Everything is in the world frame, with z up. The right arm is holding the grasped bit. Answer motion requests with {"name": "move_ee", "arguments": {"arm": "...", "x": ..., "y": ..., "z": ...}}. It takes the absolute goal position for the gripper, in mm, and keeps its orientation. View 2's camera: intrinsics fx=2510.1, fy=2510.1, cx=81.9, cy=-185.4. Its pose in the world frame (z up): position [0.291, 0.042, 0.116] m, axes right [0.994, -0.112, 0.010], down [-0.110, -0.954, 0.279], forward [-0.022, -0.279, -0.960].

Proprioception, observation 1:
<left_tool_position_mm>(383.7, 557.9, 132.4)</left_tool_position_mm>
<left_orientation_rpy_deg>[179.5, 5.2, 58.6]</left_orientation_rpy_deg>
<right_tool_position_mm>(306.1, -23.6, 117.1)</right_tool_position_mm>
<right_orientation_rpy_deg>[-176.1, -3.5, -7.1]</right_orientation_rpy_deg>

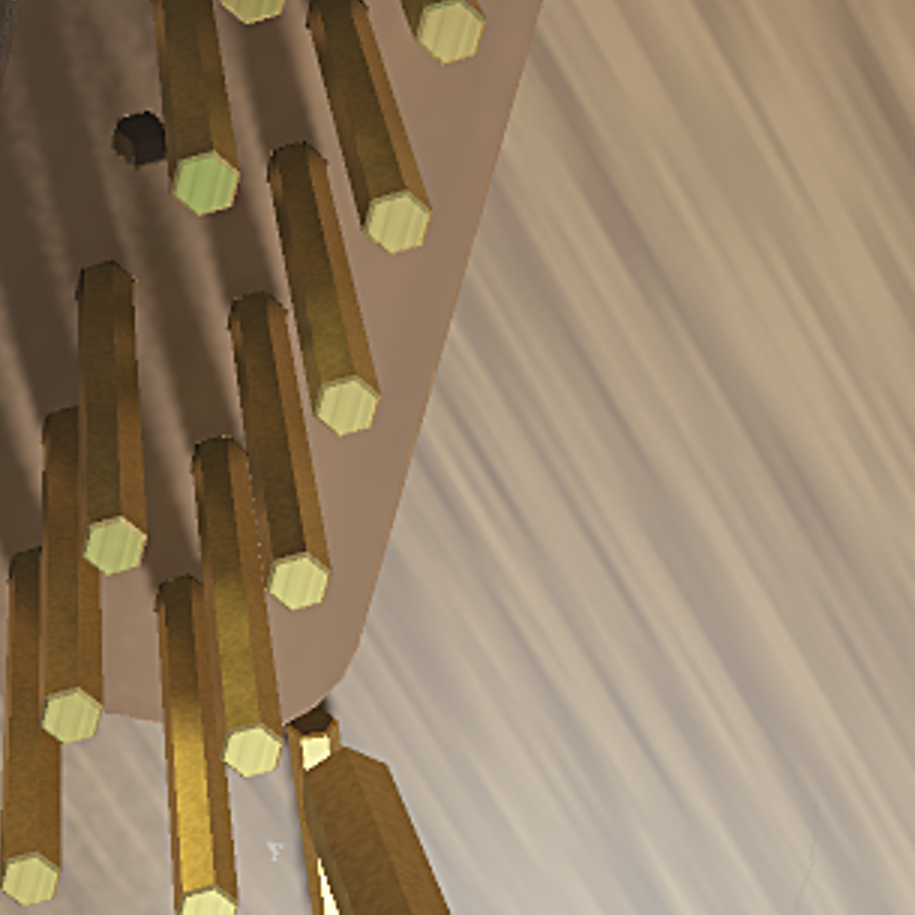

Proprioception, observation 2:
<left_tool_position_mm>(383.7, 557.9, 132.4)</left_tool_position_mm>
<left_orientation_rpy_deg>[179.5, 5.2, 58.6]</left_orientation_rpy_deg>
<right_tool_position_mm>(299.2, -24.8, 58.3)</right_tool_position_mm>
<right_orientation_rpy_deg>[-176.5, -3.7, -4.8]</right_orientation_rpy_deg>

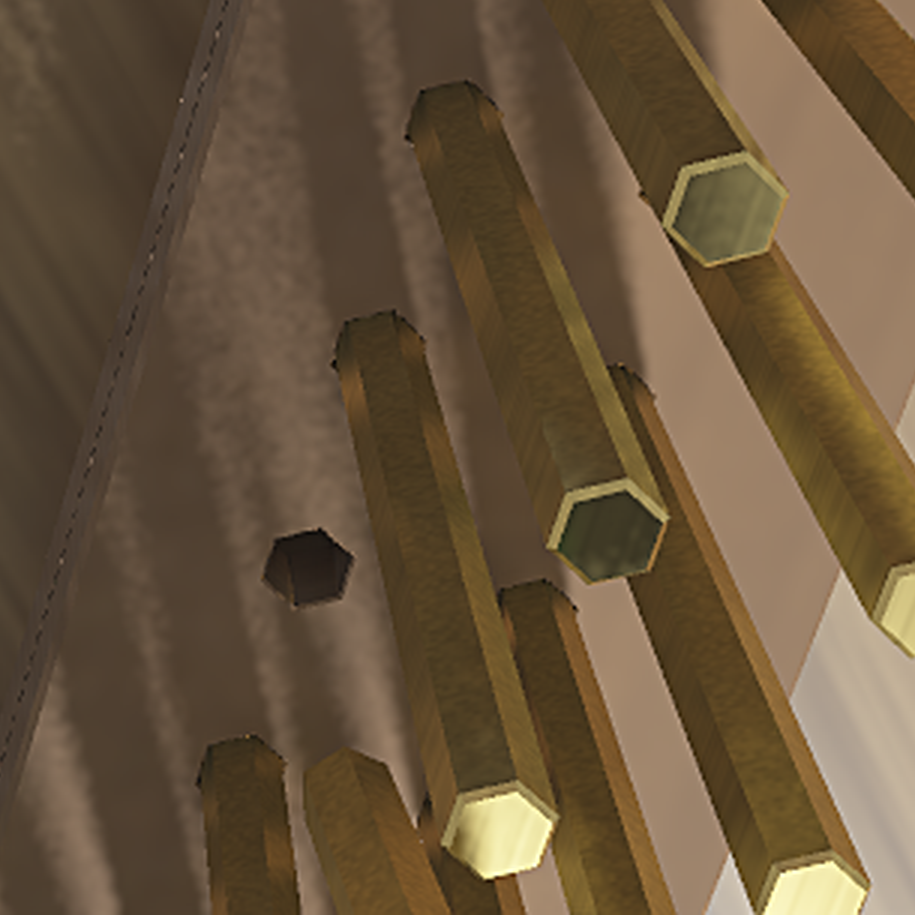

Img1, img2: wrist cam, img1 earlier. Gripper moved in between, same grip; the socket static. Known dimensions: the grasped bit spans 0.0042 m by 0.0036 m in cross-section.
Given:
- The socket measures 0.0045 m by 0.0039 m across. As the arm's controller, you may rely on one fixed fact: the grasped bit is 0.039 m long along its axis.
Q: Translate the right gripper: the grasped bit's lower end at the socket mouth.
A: {"name": "move_ee", "arguments": {"arm": "right", "x": 299.2, "y": -24.8, "z": 42.1}}
